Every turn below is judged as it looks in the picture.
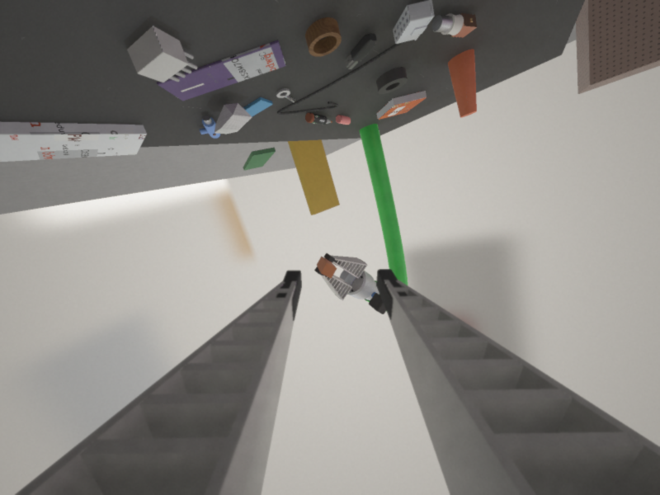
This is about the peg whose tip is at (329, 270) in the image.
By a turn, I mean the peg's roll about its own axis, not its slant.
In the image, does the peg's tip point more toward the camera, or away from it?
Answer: toward
